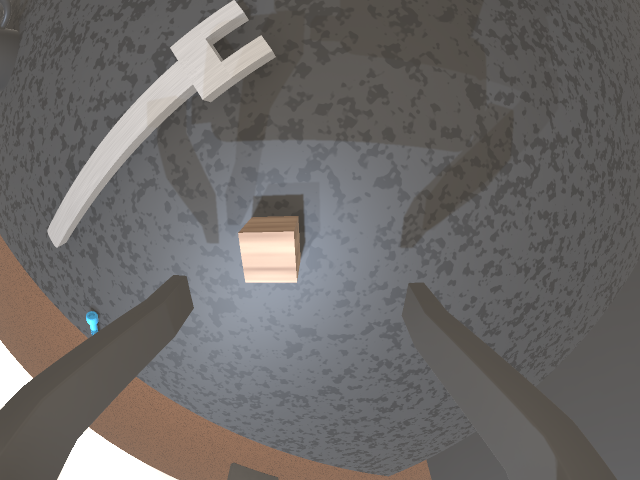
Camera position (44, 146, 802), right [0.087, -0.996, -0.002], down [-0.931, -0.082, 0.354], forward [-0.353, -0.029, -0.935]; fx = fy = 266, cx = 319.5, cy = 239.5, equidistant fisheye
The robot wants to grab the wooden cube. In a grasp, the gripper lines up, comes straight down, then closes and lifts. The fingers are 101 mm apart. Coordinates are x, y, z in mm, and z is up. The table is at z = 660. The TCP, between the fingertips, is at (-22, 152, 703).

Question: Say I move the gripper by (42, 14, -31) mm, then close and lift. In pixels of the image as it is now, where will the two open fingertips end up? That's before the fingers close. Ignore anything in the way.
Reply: (186, 191) and (377, 193)

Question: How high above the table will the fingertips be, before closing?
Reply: 12 mm

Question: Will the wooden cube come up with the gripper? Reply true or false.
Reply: false
